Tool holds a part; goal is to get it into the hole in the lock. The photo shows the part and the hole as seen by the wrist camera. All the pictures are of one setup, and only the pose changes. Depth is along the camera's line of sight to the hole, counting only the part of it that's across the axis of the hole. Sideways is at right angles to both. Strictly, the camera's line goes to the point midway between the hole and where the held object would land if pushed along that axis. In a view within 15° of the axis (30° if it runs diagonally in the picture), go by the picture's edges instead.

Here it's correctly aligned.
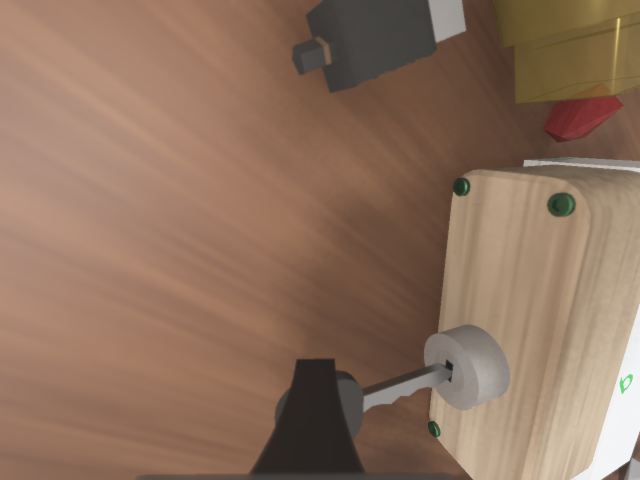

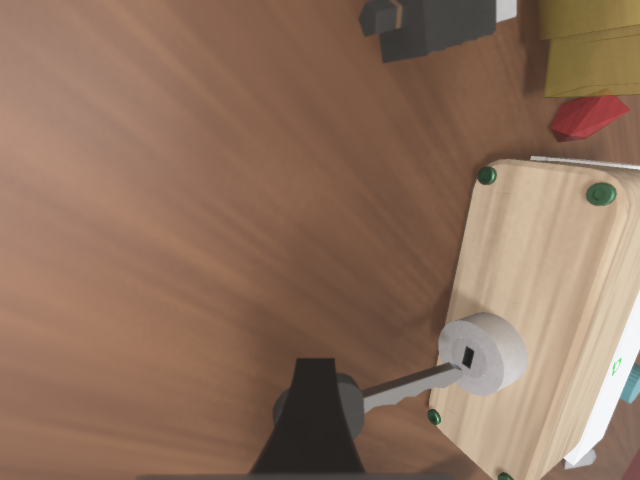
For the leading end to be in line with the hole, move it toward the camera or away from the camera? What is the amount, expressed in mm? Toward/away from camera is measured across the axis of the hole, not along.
Away, 1.9 mm

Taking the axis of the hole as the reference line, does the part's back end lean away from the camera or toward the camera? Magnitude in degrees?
Away, 17°

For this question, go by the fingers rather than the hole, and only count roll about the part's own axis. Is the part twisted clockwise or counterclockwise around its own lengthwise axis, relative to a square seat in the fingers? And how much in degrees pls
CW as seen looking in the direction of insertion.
Clockwise, 3°
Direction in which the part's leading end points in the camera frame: [0.95, -0.19, 0.25]

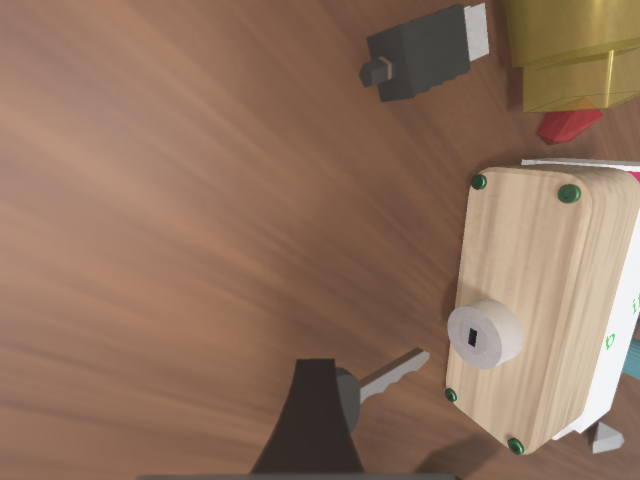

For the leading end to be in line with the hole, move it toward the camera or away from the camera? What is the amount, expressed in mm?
Away, 0.7 mm

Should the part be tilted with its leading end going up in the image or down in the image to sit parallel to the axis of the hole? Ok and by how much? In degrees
Down, 6°

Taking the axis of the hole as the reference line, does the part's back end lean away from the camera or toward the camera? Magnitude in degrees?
Toward, 4°

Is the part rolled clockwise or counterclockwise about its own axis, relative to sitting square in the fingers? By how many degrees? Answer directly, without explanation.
0°
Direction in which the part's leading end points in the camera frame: [0.80, -0.19, 0.57]

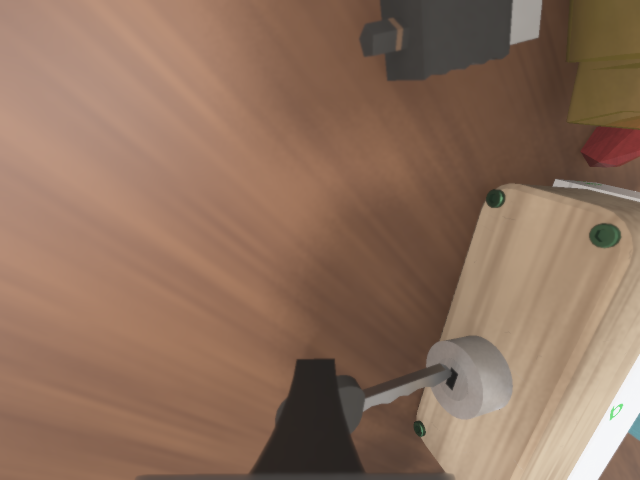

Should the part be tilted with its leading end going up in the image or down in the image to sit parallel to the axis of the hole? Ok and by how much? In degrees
Down, 4°

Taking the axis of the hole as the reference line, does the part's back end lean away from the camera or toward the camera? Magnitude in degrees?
Away, 5°

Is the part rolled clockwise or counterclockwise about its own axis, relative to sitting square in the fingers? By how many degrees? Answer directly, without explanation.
Clockwise, 11°
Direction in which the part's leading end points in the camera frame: [0.91, -0.13, 0.39]

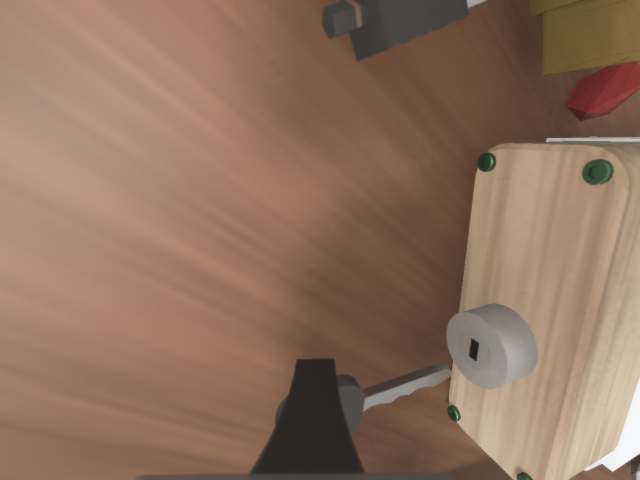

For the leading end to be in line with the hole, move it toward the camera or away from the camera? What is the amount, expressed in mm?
Toward, 6.7 mm

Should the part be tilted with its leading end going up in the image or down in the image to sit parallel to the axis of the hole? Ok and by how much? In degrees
0°

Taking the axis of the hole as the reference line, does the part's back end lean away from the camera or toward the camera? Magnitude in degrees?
0°

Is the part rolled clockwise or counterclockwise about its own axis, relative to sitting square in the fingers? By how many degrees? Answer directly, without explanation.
Clockwise, 9°
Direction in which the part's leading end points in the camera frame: [0.91, -0.14, 0.39]

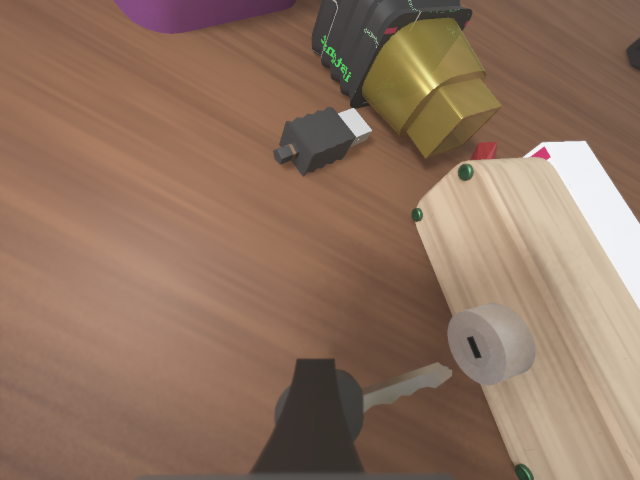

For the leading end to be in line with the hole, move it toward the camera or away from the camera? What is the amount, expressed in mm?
Toward, 3.6 mm

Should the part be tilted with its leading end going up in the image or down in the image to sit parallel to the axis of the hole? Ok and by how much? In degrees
0°

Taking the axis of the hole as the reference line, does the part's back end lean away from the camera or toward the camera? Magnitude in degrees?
0°

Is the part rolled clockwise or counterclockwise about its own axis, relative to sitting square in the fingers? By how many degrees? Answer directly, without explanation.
Counterclockwise, 4°
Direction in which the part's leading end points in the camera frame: [0.91, -0.13, 0.38]

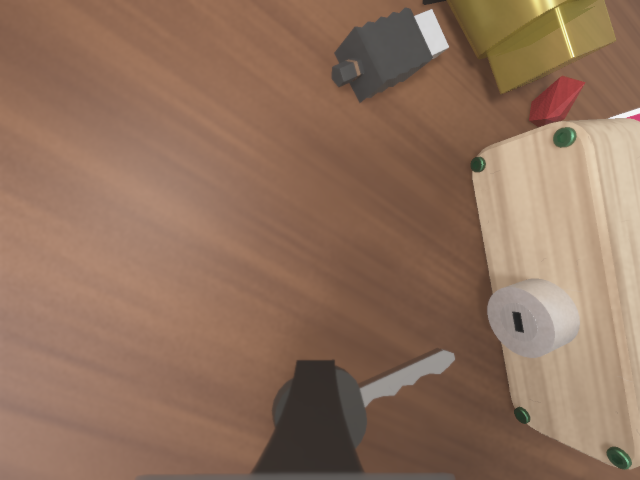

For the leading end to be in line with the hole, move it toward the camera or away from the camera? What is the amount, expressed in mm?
Toward, 4.5 mm

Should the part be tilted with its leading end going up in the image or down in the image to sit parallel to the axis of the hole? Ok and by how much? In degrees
Down, 2°

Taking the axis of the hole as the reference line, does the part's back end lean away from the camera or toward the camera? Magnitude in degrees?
Away, 7°

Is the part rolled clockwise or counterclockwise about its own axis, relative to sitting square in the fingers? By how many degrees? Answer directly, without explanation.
Counterclockwise, 18°
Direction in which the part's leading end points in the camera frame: [0.91, -0.26, 0.32]

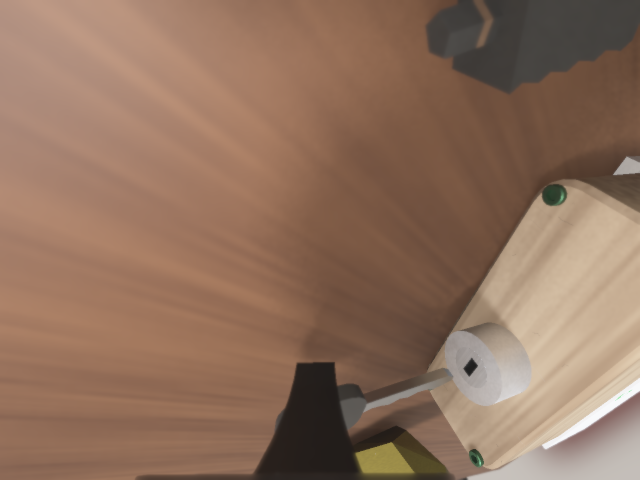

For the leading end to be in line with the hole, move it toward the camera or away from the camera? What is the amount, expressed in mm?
0.0 mm

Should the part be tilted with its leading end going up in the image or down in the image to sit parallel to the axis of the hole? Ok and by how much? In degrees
0°

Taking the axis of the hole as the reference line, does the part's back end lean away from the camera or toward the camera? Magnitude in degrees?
0°

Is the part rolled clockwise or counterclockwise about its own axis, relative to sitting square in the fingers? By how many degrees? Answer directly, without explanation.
Clockwise, 23°
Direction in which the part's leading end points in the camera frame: [0.92, -0.12, 0.37]
